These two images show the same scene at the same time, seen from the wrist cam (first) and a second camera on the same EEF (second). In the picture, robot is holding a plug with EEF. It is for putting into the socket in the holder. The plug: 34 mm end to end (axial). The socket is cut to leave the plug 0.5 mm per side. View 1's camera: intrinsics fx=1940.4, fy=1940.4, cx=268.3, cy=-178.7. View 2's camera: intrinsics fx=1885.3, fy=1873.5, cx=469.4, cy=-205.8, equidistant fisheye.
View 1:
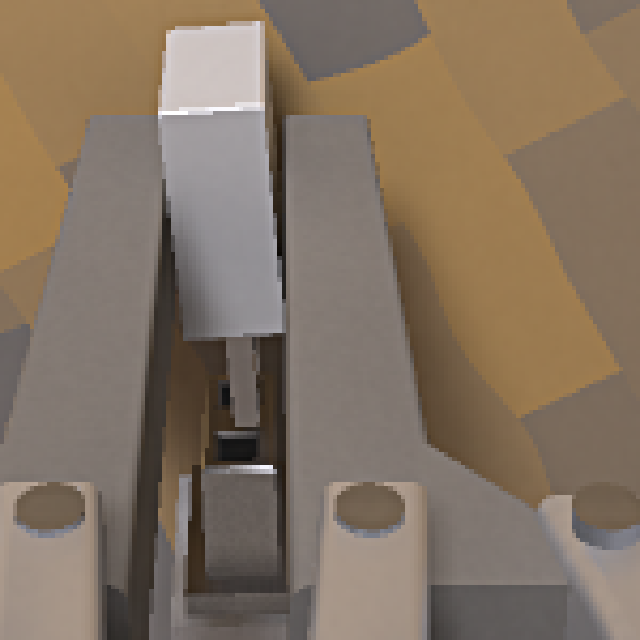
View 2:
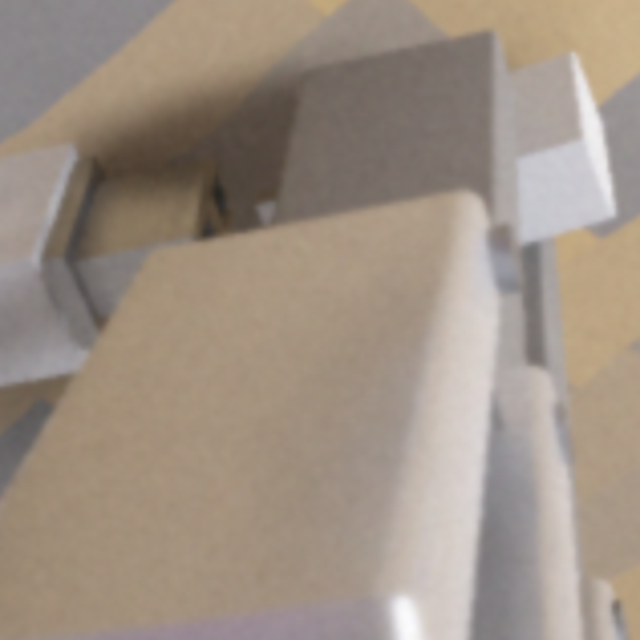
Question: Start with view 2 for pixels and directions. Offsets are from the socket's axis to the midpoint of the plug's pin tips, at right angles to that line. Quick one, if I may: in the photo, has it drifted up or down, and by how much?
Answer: Down, 1.7 mm
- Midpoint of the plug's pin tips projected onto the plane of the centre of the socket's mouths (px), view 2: [218, 239]
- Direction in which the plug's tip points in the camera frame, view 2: [-0.95, 0.31, 0.09]
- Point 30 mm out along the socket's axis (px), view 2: [511, 153]
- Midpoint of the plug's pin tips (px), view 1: [248, 392]
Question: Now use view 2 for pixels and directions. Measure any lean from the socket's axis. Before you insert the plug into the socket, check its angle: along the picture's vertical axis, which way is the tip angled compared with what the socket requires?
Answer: Down
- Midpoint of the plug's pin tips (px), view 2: [257, 230]
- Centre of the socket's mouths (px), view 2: [216, 222]
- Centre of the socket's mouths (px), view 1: [239, 418]
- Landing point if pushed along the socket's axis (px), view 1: [249, 428]
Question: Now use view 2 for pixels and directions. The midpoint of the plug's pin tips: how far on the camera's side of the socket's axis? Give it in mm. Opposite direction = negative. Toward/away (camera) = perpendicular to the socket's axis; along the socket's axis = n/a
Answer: +0.8
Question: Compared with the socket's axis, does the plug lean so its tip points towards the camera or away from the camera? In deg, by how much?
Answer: 1.1 deg away
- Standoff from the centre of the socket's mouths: 4.1 mm
